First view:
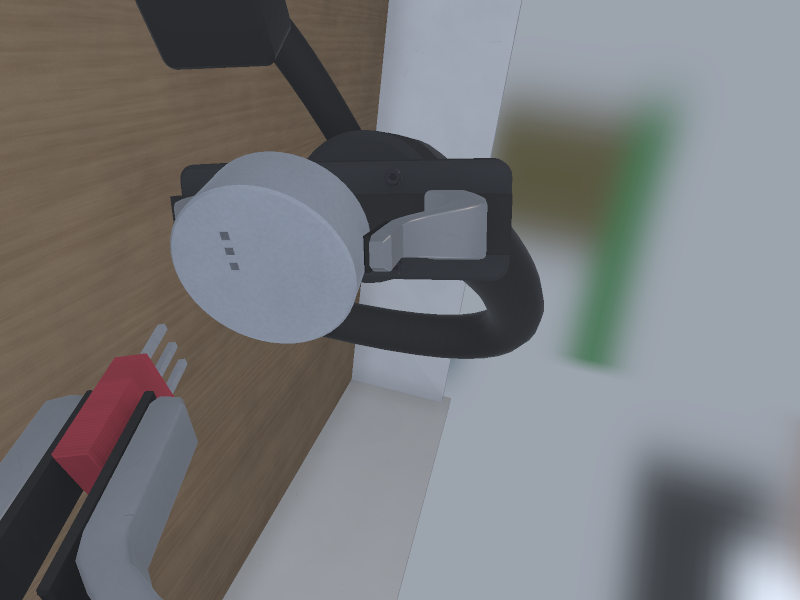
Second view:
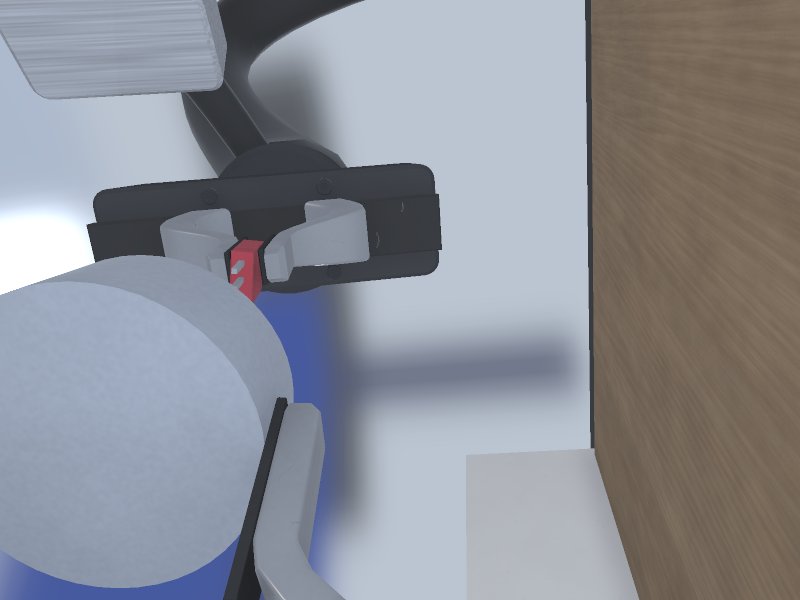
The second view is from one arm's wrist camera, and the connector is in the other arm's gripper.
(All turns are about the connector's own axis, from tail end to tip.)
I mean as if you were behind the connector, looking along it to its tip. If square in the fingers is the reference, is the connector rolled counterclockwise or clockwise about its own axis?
counterclockwise
